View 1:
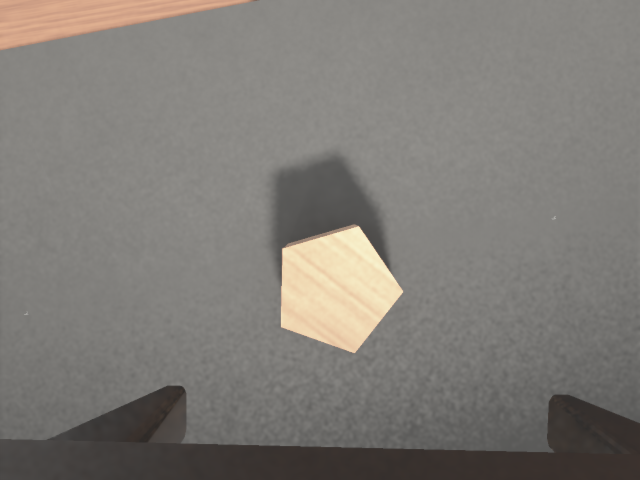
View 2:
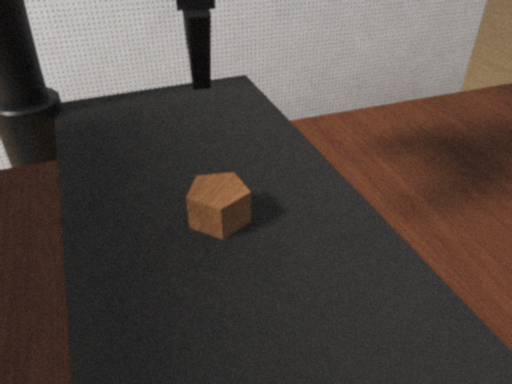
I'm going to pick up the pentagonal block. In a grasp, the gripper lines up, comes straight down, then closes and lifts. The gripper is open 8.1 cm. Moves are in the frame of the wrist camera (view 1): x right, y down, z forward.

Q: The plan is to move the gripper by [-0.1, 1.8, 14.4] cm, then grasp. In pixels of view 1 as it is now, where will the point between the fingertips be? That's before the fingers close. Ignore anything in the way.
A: [339, 352]

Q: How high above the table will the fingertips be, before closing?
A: 1.2 cm

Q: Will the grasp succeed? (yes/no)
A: no
